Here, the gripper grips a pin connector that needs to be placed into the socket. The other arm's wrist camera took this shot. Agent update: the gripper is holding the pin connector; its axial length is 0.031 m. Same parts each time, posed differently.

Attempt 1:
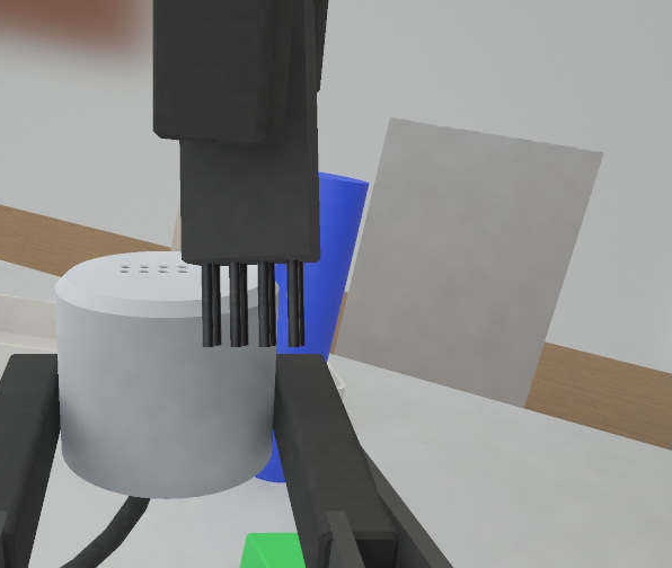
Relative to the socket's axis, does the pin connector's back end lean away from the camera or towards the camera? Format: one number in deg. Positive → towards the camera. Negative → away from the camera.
-17

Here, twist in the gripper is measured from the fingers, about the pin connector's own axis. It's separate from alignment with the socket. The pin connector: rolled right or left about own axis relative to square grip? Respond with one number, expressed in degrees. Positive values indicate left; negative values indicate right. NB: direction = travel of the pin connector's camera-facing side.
-3

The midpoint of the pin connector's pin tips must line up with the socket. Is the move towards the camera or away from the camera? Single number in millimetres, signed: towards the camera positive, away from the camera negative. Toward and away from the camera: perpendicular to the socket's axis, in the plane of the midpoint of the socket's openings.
-32.4

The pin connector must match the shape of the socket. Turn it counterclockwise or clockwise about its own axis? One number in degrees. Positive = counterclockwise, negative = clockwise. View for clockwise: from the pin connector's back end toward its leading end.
20
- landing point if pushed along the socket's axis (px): (253, 357)
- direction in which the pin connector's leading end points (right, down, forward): [0.01, 1.00, -0.04]

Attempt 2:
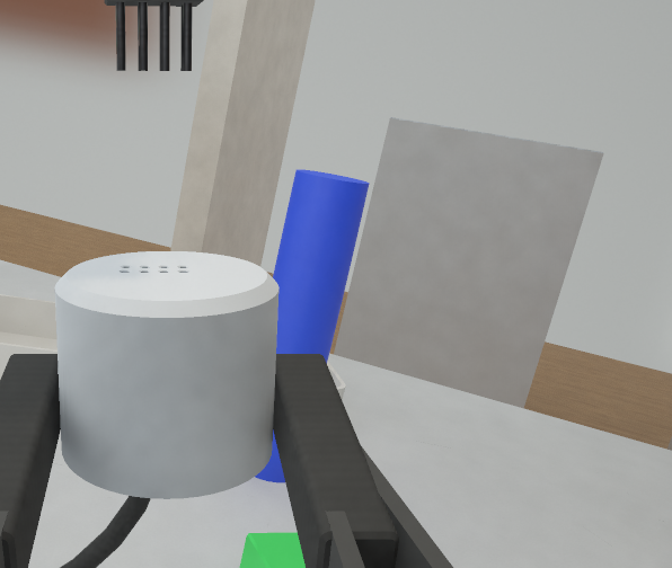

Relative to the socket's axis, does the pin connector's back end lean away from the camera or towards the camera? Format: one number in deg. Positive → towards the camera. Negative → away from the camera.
0

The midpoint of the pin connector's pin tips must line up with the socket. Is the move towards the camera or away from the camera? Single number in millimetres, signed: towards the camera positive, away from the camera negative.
-4.4

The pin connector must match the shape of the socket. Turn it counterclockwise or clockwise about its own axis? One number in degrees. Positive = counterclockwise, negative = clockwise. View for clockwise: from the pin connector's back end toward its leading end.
-5
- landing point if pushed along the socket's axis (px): (154, 277)
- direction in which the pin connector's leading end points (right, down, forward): [0.00, 0.96, 0.27]

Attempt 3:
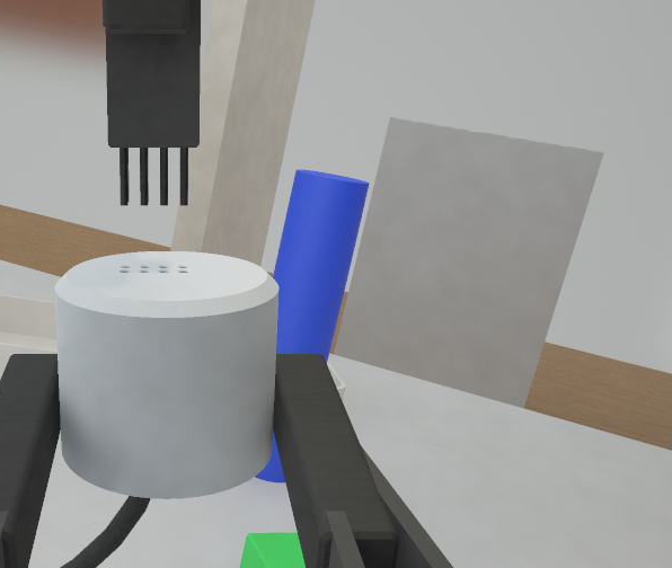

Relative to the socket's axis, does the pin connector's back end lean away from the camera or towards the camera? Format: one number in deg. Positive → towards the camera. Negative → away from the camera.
0

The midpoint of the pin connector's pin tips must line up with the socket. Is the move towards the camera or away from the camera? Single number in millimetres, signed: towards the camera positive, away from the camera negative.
0.0

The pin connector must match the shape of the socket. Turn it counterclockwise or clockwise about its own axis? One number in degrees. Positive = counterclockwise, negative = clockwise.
0
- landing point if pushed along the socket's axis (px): (154, 268)
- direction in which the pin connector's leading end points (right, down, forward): [0.00, 0.97, 0.26]

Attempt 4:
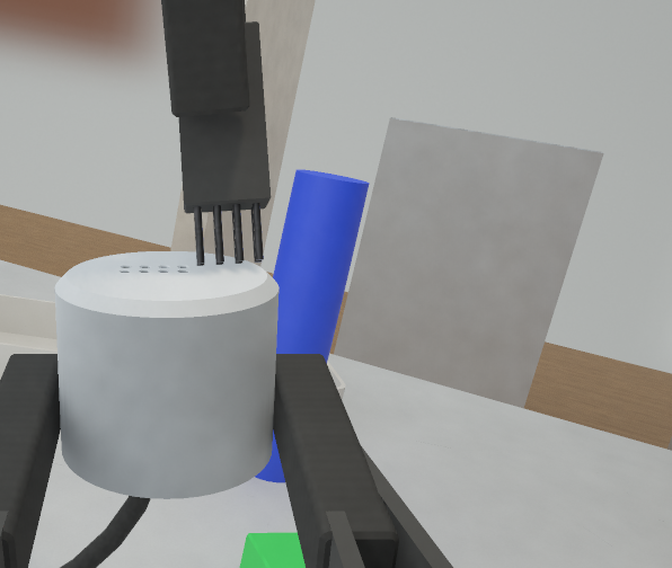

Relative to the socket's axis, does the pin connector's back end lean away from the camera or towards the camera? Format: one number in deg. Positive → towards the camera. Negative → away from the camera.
-20

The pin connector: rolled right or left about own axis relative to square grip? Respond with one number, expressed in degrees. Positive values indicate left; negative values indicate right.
-6

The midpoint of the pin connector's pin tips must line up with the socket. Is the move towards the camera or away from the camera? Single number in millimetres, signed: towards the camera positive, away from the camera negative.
-0.3

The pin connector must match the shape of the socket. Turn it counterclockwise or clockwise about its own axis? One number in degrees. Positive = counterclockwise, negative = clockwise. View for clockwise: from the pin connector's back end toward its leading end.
1
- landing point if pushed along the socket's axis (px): (229, 270)
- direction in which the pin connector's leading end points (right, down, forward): [0.06, 0.99, -0.09]

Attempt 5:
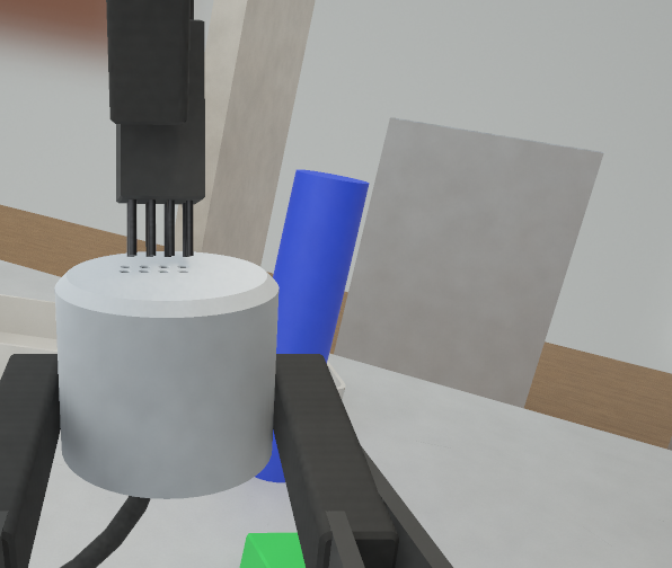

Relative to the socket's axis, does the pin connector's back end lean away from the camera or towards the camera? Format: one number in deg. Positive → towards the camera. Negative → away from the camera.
-16

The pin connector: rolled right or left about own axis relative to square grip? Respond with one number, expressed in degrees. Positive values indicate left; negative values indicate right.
-13

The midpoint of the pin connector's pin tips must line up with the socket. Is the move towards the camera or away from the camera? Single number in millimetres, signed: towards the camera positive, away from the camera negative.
1.7

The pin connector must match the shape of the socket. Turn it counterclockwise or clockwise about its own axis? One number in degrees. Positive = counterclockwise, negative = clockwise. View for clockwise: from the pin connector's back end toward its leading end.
-10
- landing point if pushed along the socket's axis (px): (160, 265)
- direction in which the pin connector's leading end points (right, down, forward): [0.00, 1.00, -0.02]

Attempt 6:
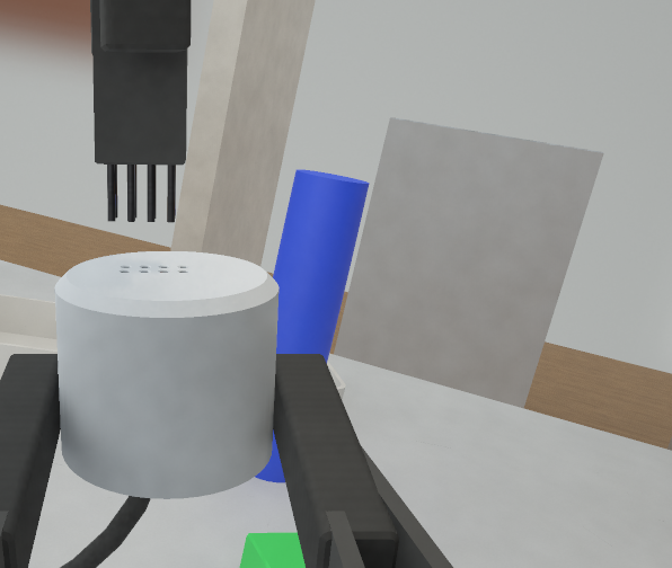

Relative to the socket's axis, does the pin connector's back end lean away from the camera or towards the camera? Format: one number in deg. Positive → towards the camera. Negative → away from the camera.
0

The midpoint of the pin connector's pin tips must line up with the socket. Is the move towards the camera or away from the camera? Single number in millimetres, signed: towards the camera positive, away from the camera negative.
0.1

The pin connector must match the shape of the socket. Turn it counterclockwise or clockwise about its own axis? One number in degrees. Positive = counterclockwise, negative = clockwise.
3
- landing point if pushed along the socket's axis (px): (142, 268)
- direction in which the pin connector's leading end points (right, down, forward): [-0.01, 0.96, 0.26]

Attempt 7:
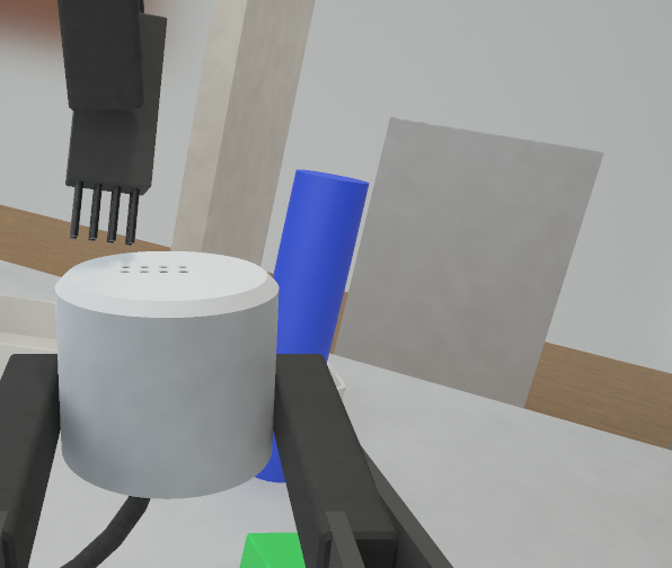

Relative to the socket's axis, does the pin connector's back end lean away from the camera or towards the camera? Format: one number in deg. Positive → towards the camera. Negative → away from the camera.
-19

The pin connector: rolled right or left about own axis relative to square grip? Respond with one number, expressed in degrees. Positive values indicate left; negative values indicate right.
-8

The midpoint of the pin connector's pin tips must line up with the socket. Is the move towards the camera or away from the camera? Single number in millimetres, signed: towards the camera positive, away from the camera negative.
3.6

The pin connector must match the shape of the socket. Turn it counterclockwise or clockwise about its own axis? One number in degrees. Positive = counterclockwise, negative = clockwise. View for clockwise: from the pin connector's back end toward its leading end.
-10
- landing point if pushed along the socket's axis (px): (102, 263)
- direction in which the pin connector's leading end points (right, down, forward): [-0.09, 0.99, -0.08]
